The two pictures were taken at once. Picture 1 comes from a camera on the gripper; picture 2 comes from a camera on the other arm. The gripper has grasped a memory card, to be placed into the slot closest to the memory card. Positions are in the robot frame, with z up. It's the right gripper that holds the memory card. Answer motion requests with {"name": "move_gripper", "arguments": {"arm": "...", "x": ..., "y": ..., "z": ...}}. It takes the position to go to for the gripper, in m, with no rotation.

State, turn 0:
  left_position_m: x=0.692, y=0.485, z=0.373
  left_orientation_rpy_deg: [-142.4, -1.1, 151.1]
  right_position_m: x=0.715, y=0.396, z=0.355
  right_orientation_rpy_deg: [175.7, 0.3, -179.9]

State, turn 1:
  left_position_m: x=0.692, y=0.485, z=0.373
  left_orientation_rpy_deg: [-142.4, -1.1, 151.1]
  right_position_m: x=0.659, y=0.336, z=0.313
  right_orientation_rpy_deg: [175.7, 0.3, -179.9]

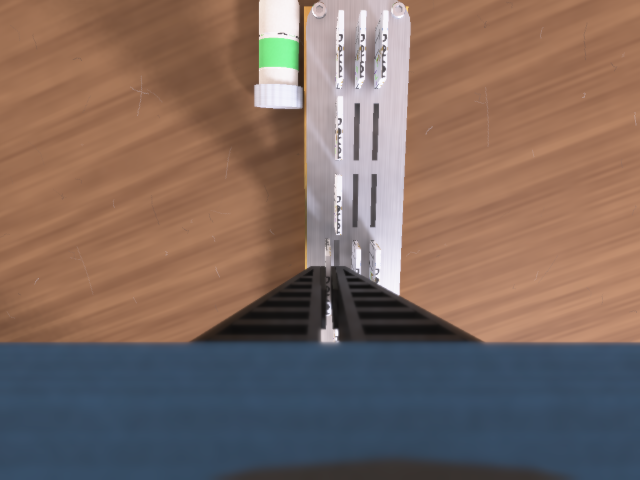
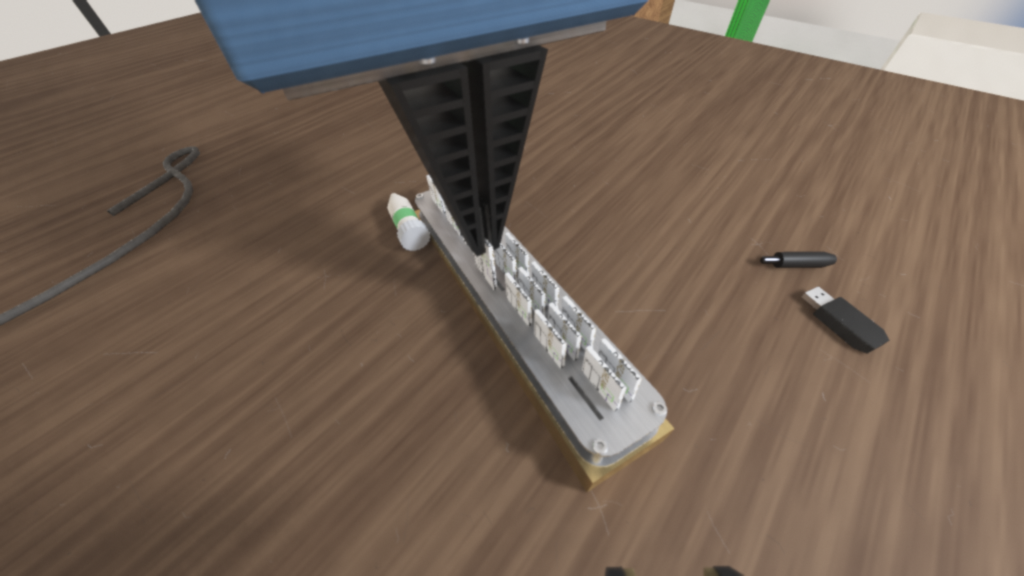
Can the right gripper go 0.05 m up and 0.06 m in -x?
{"name": "move_gripper", "arguments": {"arm": "right", "x": 0.599, "y": 0.336, "z": 0.363}}

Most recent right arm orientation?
[175.7, 0.3, -179.9]

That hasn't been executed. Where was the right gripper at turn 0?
x=0.715, y=0.396, z=0.355
